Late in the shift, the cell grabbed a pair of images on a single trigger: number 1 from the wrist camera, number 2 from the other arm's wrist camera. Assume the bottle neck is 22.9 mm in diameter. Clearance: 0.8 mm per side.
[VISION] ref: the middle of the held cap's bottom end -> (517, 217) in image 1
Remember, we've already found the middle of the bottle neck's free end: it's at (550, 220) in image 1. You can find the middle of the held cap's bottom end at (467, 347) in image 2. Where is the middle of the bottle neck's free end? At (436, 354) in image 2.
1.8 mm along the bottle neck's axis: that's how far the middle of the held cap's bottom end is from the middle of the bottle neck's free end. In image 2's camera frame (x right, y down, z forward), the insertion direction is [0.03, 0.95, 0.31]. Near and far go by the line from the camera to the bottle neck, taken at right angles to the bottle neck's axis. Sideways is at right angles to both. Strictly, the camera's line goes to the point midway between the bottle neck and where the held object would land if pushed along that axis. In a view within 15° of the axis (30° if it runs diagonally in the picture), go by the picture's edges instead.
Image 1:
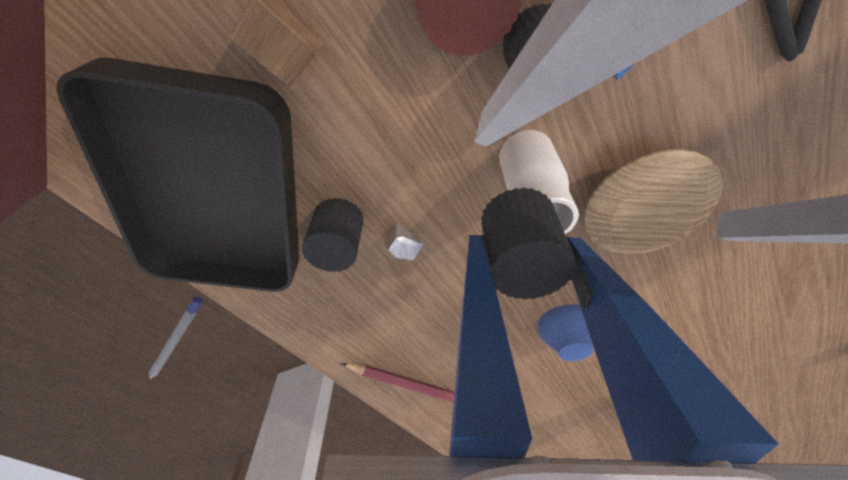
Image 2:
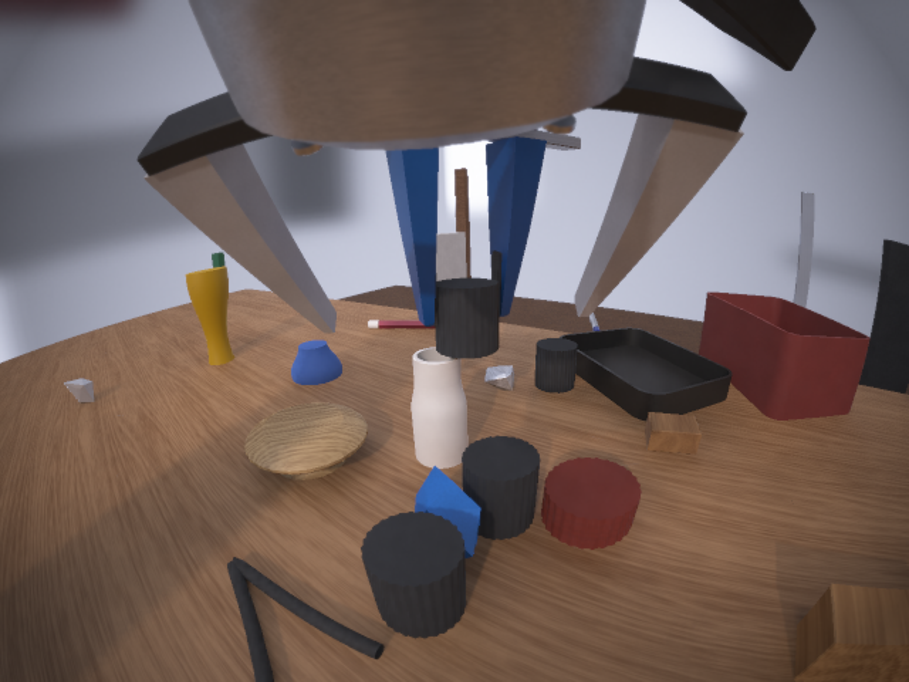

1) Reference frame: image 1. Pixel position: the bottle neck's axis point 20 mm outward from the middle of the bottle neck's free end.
(563, 252)
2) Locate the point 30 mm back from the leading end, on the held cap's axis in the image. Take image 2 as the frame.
(465, 285)
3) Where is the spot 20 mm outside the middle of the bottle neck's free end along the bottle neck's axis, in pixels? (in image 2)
(434, 313)
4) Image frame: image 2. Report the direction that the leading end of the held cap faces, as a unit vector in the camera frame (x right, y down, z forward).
[0.03, 0.95, 0.31]
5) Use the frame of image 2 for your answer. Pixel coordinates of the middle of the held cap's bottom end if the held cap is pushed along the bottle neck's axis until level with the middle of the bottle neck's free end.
(467, 351)
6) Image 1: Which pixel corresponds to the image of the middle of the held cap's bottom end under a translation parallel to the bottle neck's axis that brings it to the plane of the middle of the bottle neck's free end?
(516, 215)
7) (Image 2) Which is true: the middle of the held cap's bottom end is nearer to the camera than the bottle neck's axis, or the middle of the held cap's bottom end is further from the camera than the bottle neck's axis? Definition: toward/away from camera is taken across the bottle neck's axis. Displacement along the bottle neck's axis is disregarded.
Further
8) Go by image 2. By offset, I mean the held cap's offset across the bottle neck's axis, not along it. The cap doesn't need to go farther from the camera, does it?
No, it doesn't.
